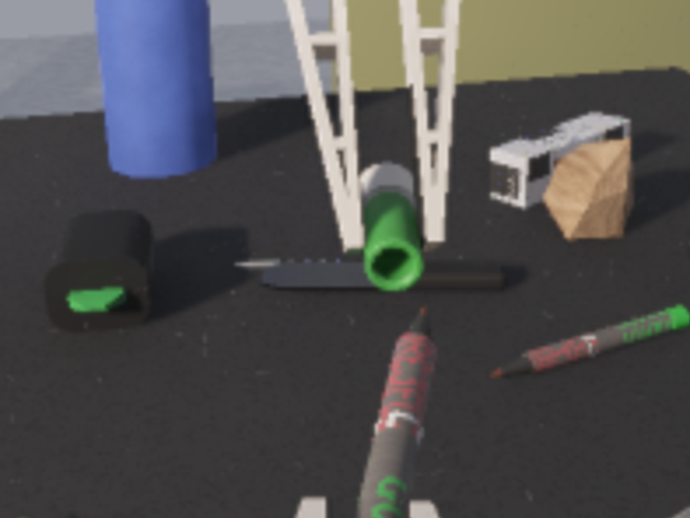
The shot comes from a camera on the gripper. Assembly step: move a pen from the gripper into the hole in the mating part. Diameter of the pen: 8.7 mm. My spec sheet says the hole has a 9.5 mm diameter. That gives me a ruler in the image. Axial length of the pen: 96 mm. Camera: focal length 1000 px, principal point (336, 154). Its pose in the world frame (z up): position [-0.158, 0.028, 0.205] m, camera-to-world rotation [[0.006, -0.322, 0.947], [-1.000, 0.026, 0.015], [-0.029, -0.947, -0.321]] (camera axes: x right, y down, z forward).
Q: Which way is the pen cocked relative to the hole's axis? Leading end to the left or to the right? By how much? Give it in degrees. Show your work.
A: Leading end at (424, 307)
50 mm back along its center line: (394, 454)
If it were straight, that would be at (446, 451)
The difference has a component of 51.8 px to the left
At about 5.5 px/mm, that's 51.8 / 5.5 = 9.4 mm
Its back end leans asin(9.4 / 50) = 11° that way, so its leading end points to the right
=> right, 11°

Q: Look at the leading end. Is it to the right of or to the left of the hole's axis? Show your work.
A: Leading end at (424, 307), hole at (394, 266)
Gap along the axis ≈ 23.5 mm
Pushed straight in, it lands at (417, 258)
Its miss has a component of 23.7 px to the right
Scale that way ≈ 4.01 px/mm
Offset = 23.7 / 4.01 = 5.9 mm
=> right

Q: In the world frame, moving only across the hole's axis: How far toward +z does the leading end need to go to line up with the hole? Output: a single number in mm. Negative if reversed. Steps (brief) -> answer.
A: Move to the right ≈ -5.9 mm, along [-0.01, -0.99, 0.11]
Move away from the viewer ≈ 1.4 mm, along [0.06, -0.11, -0.99]
z: -5.9 × 0.11 + 1.4 × -0.99 = -2.0 mm
=> -2.0

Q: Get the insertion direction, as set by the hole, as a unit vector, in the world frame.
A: [1.00, 0.00, 0.06]

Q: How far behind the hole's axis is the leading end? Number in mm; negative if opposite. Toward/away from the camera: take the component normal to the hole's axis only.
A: -1.4

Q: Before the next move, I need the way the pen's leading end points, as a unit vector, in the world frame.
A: [0.98, -0.19, 0.09]

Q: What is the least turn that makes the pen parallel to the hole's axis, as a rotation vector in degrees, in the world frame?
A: [-1, 1, 11]
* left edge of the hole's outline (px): (375, 268)
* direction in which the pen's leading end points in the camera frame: [0.19, -0.40, 0.90]
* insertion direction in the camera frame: [0.00, -0.38, 0.93]
